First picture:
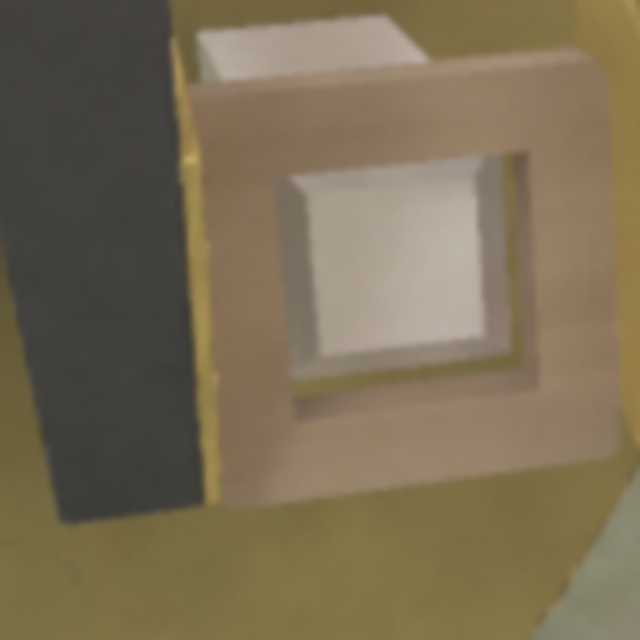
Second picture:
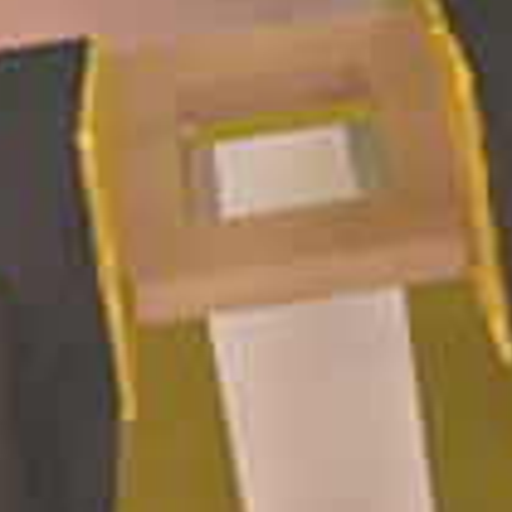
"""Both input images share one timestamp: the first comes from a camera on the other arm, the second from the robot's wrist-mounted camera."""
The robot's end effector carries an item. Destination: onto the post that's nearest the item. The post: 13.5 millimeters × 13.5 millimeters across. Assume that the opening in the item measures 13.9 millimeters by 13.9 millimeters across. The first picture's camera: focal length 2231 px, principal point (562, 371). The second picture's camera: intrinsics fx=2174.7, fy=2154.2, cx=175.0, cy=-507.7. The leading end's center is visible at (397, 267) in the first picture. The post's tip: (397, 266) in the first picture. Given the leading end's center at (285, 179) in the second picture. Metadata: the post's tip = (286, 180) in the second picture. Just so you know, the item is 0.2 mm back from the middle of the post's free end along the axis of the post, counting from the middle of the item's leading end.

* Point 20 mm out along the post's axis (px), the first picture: (471, 379)
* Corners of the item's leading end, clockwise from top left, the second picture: (115, 93), (420, 45), (480, 277), (131, 332)
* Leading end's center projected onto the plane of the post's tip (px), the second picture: (286, 180)
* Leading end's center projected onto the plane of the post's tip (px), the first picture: (397, 266)

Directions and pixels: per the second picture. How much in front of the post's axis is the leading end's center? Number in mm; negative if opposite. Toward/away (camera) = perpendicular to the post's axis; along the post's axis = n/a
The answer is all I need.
0.0

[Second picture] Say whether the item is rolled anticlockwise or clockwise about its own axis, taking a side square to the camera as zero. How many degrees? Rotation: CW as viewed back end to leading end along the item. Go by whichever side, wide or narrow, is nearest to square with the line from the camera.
0°

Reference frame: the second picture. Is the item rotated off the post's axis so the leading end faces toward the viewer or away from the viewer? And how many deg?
0°

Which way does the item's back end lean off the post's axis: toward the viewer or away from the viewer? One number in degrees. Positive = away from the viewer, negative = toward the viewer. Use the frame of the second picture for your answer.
0
